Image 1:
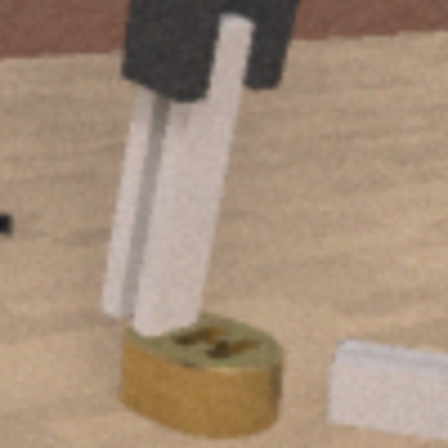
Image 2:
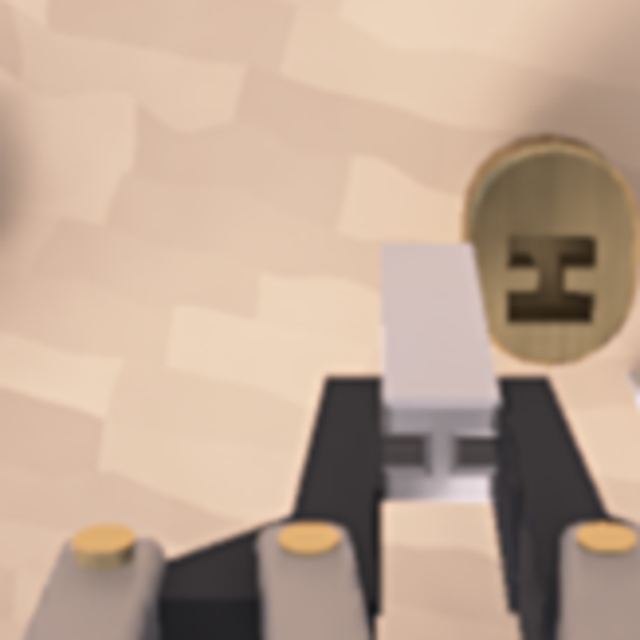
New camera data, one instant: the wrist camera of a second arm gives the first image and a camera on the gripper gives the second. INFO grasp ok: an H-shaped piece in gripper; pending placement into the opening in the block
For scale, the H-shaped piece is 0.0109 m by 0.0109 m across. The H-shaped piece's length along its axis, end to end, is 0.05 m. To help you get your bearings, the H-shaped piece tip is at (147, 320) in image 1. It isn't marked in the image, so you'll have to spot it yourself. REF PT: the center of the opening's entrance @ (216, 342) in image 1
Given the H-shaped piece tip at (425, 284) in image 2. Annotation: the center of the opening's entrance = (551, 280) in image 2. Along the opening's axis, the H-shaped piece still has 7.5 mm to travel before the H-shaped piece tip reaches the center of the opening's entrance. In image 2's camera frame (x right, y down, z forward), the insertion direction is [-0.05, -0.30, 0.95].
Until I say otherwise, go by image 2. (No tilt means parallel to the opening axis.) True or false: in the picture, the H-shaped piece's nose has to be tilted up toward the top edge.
False

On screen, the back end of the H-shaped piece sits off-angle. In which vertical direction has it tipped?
Down

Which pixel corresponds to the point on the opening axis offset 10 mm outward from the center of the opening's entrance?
(559, 296)

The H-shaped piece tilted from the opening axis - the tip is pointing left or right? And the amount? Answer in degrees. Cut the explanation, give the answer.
0 degrees

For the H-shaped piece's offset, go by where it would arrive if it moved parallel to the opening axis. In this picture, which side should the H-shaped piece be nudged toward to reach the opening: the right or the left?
It should be nudged toward the right.

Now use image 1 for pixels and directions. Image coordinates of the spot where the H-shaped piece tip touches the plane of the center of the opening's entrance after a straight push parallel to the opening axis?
(144, 364)

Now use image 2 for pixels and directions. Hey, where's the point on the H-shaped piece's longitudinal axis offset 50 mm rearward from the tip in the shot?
(440, 453)

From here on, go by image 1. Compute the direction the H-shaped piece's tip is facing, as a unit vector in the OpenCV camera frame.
[-0.18, 0.92, 0.36]

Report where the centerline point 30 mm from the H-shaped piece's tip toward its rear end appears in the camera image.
(179, 142)

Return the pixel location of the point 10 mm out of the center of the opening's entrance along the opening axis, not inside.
(220, 285)

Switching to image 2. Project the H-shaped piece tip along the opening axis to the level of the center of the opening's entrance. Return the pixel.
(423, 272)
